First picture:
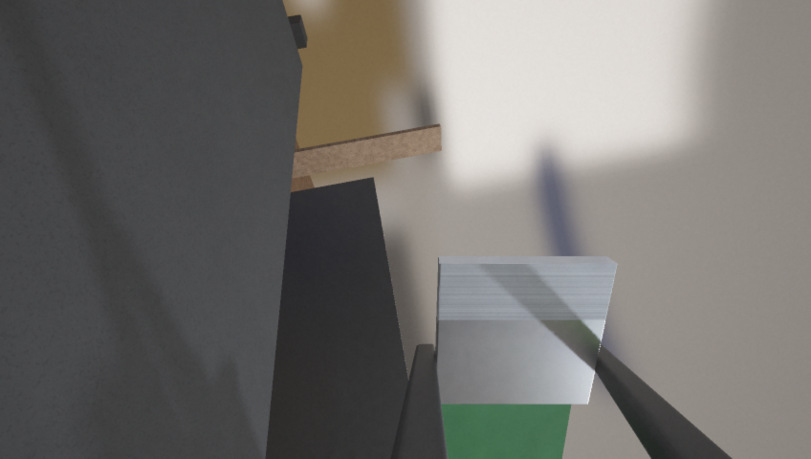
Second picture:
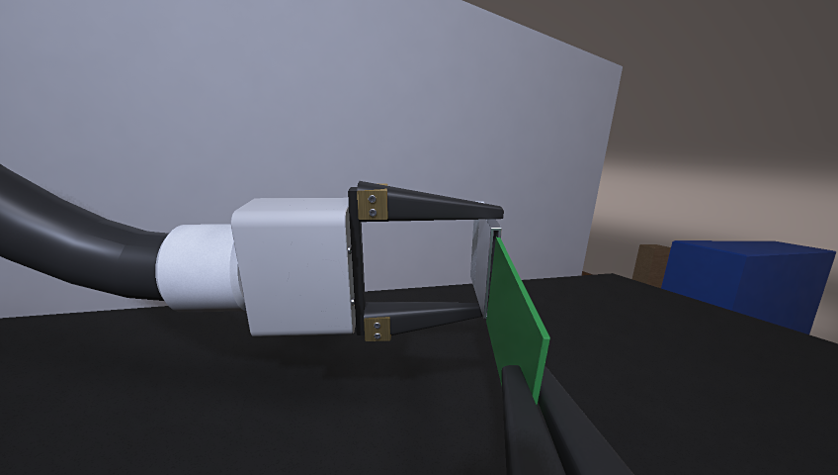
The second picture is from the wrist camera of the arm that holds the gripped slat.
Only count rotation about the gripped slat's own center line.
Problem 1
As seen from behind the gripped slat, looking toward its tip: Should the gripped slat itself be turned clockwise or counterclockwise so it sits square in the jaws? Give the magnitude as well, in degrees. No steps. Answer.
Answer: Counterclockwise, 2 deg

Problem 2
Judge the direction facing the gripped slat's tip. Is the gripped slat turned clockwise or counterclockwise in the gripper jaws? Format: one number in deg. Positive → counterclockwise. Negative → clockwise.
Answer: 2

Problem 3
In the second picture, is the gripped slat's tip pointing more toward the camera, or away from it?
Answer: Away

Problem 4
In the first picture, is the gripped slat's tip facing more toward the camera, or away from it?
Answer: Toward
